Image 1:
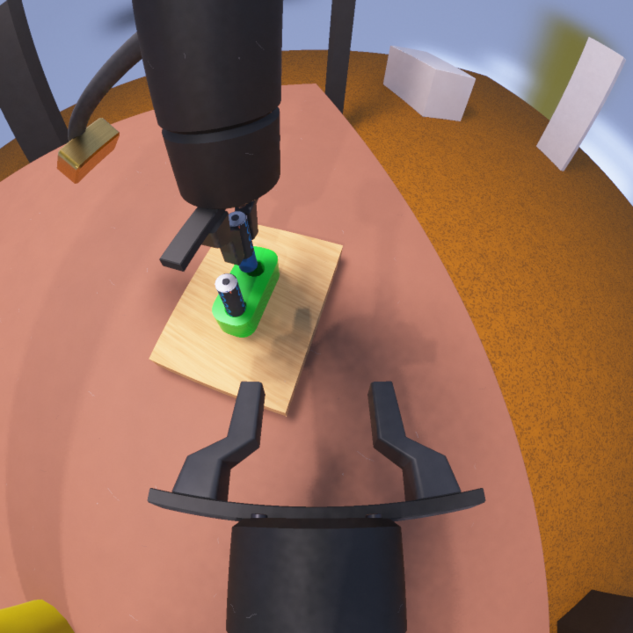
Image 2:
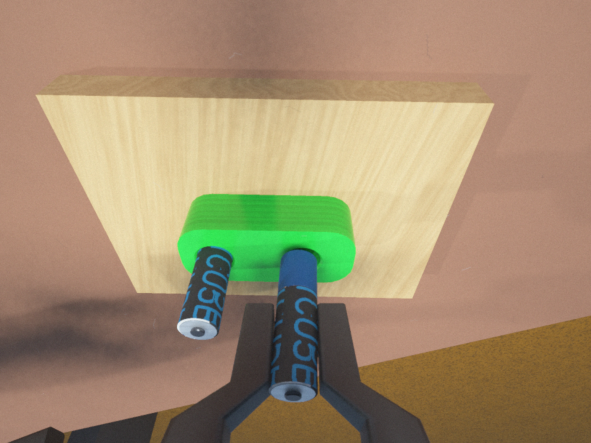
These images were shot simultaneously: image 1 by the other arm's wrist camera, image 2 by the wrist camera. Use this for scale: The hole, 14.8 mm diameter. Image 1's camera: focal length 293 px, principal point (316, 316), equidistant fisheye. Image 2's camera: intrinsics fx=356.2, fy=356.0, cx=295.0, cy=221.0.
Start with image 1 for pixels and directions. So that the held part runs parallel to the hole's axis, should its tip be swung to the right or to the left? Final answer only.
Left
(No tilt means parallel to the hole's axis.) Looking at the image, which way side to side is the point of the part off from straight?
Right
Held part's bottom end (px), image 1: (248, 265)
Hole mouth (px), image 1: (255, 268)
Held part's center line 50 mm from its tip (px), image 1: (235, 218)
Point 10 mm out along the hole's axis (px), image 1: (253, 260)
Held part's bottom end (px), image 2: (298, 261)
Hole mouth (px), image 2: (302, 261)
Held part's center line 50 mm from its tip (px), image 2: (293, 393)
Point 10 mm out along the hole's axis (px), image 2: (302, 281)
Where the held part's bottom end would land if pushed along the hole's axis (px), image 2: (298, 253)
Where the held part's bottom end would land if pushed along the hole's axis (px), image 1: (249, 268)
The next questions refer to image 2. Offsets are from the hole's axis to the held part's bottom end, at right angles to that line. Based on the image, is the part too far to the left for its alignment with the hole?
Yes
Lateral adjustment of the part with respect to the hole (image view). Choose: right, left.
Right
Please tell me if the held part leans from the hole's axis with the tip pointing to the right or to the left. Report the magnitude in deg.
Right, 1°
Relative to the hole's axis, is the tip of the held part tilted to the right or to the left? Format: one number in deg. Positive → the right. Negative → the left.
1
